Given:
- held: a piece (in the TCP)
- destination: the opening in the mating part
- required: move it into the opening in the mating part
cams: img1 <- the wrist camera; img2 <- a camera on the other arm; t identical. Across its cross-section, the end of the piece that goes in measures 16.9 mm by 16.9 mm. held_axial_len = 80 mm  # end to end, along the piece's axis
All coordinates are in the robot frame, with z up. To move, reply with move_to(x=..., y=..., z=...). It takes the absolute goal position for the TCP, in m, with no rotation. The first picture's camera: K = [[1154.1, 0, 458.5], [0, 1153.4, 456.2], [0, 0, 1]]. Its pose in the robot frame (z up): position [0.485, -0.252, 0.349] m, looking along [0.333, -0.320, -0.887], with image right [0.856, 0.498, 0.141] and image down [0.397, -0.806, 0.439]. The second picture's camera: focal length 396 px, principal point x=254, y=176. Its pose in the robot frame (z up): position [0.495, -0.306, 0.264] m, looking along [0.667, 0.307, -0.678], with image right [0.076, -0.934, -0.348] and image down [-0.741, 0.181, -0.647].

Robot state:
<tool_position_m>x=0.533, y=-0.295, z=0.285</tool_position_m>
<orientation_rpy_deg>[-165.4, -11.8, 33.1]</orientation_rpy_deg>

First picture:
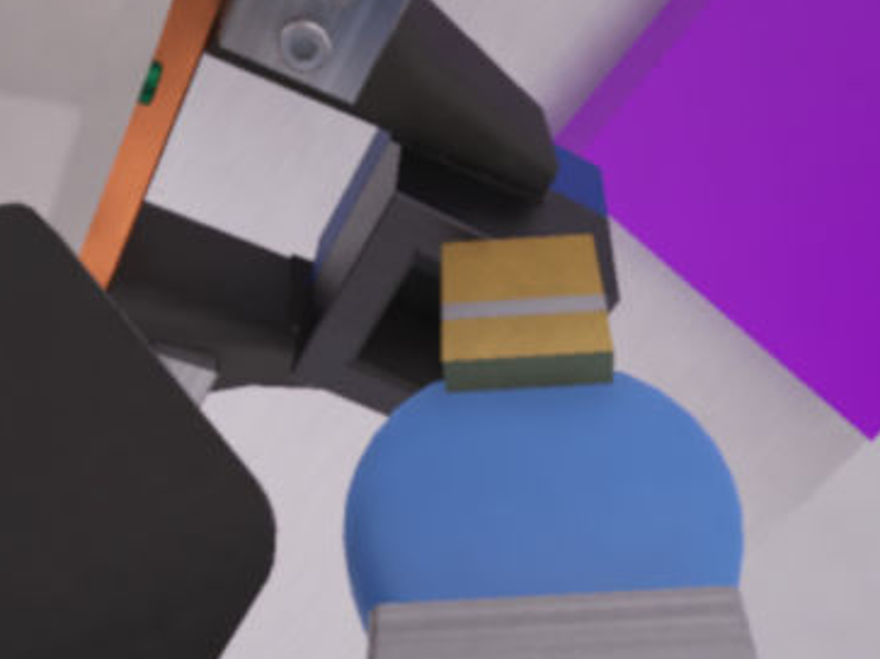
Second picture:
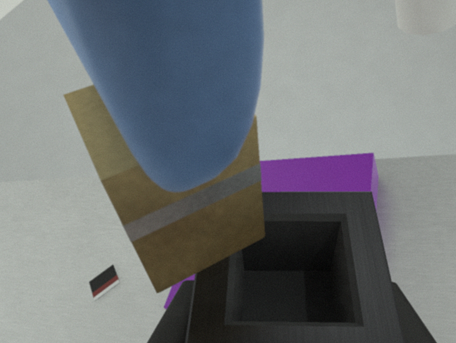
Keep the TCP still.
move_to(x=0.533, y=-0.295, z=0.285)
